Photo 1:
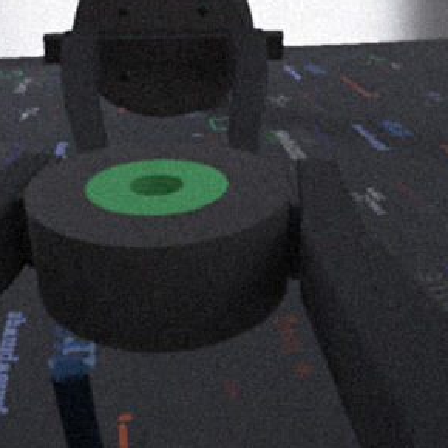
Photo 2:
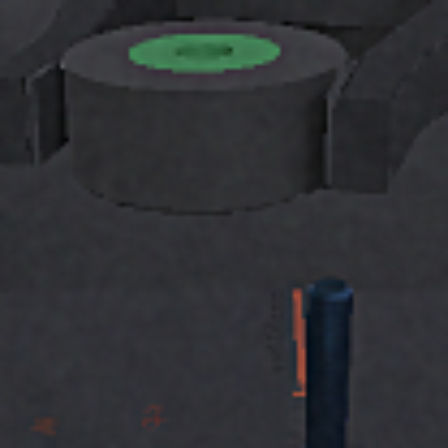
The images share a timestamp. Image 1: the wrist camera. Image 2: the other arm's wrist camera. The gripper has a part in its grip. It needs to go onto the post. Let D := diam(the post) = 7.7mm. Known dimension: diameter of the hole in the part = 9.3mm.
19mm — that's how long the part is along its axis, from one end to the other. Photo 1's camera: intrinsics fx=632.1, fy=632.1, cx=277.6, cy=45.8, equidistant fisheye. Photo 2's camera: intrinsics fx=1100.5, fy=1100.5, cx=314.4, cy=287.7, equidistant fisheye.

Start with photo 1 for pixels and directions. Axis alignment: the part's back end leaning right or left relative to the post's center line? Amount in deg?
0°
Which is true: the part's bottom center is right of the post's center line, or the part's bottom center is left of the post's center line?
right
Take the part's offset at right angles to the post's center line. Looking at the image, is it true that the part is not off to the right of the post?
No
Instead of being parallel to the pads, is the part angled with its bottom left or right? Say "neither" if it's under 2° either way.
neither
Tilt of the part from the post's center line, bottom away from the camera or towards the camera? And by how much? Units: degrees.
0°
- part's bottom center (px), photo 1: [163, 280]
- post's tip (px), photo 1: [67, 366]
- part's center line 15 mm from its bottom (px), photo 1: [157, 205]
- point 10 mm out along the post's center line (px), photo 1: [59, 326]
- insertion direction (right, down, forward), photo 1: [0.00, 0.98, 0.18]
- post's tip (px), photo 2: [330, 285]
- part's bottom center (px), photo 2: [206, 163]
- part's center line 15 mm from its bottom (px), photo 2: [204, 74]
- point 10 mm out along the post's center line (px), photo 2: [331, 231]
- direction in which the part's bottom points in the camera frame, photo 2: [-0.02, 0.89, 0.45]
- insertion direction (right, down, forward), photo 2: [-0.02, 0.89, 0.45]
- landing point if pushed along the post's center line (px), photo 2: [208, 278]
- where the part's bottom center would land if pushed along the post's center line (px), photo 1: [172, 370]
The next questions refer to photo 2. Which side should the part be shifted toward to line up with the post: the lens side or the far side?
the lens side
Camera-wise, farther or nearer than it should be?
Farther
